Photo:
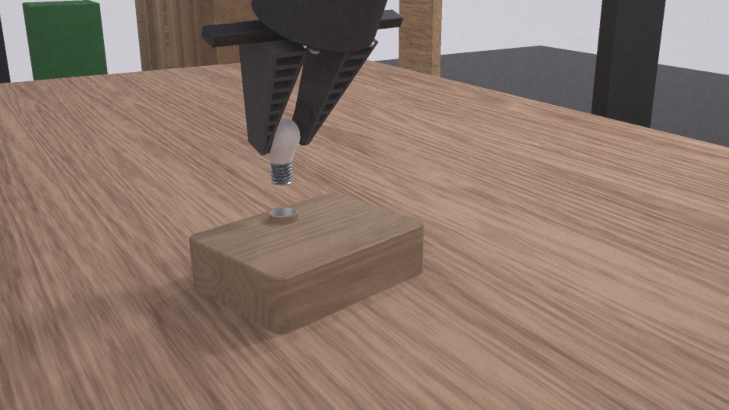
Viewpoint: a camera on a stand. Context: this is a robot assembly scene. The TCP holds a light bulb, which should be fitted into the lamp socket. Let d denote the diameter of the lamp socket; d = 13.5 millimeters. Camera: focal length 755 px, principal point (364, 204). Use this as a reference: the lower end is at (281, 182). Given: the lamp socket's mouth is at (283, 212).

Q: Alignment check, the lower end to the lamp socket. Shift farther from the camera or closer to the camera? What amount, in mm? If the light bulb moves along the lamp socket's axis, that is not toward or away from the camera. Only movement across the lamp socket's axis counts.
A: 0.6 mm farther
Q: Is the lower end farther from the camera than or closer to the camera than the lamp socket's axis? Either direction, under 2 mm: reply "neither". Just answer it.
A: neither
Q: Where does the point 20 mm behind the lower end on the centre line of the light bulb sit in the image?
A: (280, 146)
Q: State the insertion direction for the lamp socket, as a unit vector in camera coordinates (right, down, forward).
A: [0.00, 0.94, 0.33]
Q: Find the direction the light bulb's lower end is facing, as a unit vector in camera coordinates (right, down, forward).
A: [0.00, 0.94, 0.33]
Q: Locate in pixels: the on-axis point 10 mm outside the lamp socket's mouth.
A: (282, 194)
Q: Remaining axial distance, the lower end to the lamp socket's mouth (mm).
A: 17.2 mm
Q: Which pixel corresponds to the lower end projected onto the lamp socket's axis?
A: (282, 182)
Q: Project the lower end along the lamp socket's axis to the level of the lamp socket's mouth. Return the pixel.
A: (282, 212)
